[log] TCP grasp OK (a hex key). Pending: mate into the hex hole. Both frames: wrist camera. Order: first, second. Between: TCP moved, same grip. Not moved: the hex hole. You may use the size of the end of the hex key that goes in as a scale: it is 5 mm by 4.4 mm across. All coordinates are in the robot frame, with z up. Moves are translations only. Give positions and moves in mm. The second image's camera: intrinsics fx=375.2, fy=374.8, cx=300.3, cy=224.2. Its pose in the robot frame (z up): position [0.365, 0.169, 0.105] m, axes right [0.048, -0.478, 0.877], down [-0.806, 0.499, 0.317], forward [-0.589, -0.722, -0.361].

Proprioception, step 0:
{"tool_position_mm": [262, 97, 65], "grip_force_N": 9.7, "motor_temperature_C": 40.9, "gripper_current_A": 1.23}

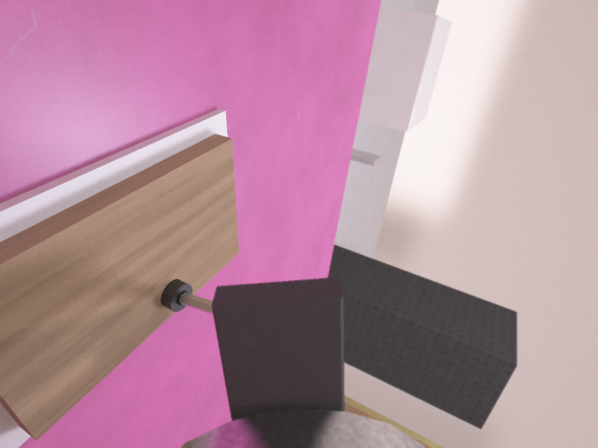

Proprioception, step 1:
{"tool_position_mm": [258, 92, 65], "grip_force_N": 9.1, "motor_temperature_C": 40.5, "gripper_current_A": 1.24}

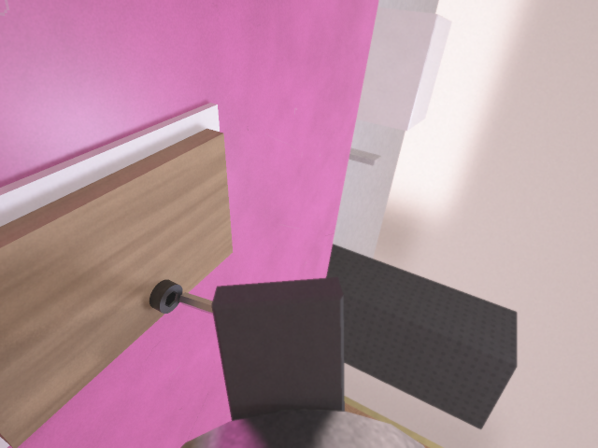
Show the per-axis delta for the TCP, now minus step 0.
[-4, -5, 0]
